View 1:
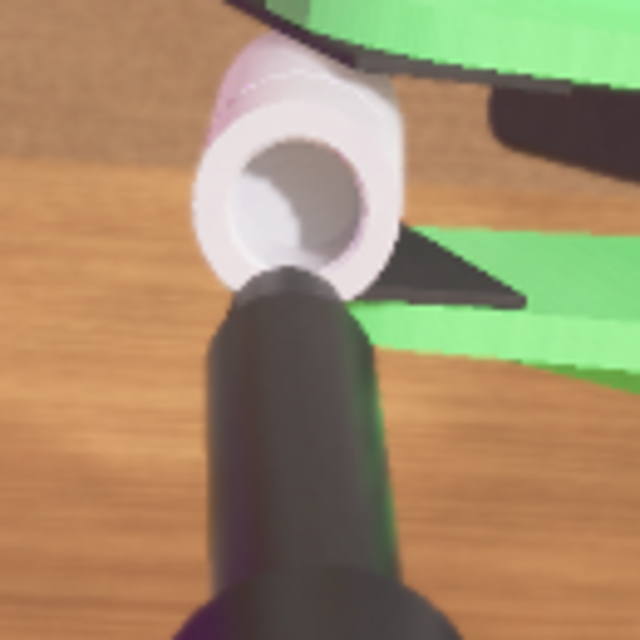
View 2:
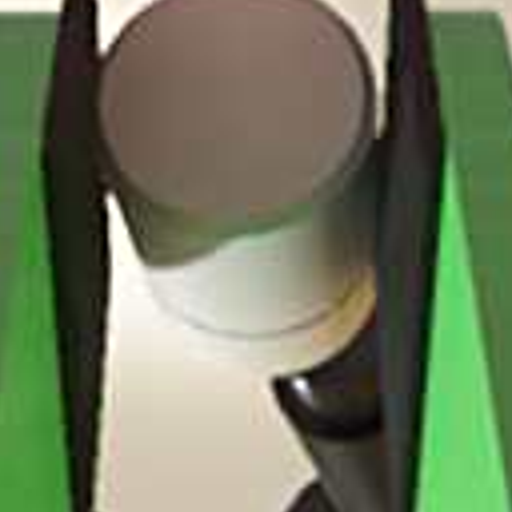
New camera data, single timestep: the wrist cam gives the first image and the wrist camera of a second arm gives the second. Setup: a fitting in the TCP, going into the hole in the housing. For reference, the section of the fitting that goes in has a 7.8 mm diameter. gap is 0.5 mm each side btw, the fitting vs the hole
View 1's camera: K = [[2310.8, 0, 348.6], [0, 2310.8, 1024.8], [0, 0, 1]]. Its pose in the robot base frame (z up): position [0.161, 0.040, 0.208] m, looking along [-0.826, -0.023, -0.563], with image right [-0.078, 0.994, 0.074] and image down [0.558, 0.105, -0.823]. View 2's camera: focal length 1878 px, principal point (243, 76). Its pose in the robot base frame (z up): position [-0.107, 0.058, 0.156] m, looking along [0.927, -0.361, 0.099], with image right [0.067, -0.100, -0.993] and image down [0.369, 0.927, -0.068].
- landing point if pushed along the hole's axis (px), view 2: (321, 267)
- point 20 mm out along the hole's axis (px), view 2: (281, 358)

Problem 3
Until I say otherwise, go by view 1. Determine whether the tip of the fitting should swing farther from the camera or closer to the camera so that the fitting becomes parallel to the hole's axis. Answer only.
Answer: farther

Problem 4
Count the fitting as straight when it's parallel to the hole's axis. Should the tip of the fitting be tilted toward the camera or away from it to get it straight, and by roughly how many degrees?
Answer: Away from the camera, 9°
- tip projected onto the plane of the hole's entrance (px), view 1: (294, 261)
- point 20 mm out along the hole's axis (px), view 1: (284, 303)

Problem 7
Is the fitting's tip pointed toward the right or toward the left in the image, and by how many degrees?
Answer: Toward the left, 6°
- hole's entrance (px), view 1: (296, 210)
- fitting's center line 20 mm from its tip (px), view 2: (379, 435)

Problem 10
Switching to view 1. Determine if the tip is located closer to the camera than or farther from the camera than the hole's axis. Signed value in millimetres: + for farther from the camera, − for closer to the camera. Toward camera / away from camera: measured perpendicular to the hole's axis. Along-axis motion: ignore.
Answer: +3.5

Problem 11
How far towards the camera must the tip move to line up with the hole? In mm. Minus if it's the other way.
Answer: +3.5
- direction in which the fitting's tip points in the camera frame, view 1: [-0.06, -0.70, 0.71]
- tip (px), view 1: (286, 320)
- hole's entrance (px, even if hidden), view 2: (263, 262)
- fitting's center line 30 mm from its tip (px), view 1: (306, 586)
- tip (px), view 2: (328, 330)

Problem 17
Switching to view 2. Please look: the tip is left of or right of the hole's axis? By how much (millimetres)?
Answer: right, 3.4 mm

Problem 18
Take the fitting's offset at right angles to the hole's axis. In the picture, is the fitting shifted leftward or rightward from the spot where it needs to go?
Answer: It's shifted rightward.

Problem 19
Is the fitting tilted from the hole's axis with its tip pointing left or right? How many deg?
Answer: left, 8°

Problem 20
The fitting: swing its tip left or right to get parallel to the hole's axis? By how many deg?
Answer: right, 8°
